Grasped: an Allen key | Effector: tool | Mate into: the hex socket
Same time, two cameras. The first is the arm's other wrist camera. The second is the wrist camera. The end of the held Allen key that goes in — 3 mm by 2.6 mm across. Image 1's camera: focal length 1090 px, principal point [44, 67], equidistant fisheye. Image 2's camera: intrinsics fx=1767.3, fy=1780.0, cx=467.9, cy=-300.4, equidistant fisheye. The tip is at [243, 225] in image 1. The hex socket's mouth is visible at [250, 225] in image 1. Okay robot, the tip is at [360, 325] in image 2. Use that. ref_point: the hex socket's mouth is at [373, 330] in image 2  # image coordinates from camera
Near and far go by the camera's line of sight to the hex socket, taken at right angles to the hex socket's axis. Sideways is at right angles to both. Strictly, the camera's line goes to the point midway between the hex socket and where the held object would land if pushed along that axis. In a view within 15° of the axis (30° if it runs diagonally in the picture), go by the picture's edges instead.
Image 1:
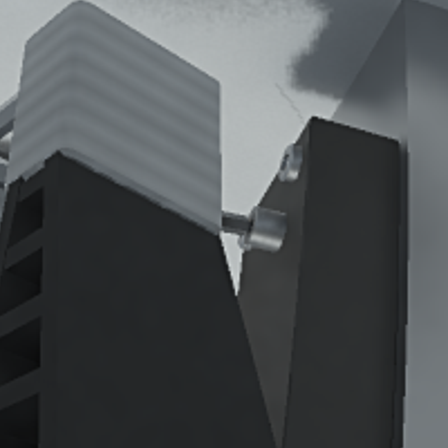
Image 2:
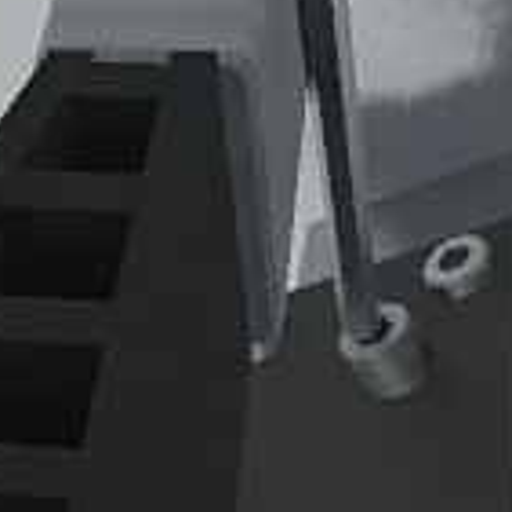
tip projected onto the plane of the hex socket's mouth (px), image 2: [365, 332]
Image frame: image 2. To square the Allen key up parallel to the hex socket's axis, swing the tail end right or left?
left
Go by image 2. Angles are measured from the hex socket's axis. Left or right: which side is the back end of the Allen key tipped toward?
Right
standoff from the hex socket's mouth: 1 mm
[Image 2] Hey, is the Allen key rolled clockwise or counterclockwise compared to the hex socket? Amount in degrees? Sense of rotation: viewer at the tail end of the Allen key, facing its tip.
Can't tell exactly from this view: probably between 31.0° clockwise and 7.0° counterclockwise. A closer look or another angle would help.
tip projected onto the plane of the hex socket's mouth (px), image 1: [249, 227]
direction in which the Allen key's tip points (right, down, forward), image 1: [0.79, 0.23, 0.56]
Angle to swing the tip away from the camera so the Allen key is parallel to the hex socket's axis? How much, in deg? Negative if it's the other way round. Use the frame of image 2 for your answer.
-32.7
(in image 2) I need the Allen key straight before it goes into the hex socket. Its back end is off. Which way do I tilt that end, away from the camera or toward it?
Away from the camera.
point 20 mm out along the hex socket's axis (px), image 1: [120, 189]
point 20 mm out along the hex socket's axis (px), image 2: [242, 143]
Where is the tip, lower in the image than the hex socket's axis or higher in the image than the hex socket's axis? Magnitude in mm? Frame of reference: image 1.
0 mm
